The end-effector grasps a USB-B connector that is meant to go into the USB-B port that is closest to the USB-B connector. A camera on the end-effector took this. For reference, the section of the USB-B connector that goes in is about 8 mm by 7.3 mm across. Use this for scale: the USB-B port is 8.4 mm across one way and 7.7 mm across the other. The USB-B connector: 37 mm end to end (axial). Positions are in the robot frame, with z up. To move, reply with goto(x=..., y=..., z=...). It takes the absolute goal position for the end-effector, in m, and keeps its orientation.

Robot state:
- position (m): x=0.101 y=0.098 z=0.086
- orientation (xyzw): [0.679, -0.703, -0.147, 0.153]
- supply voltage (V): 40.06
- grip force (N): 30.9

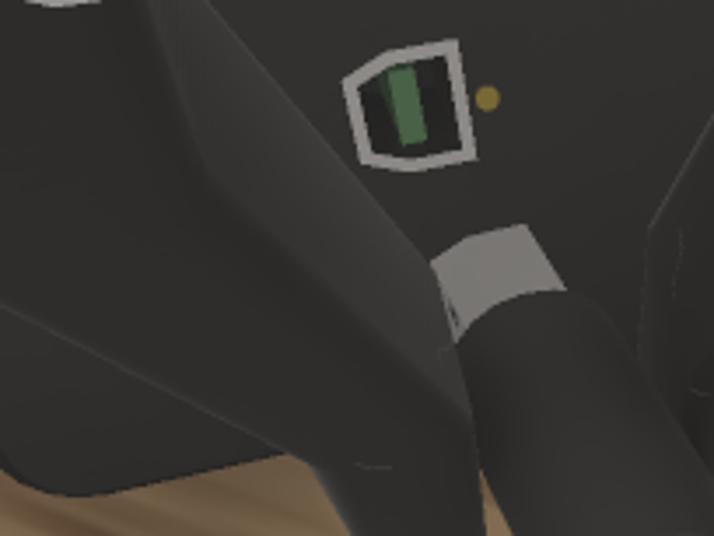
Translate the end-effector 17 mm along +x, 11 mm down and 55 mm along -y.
goto(x=0.118, y=0.043, z=0.075)
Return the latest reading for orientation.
[0.679, -0.703, -0.147, 0.153]
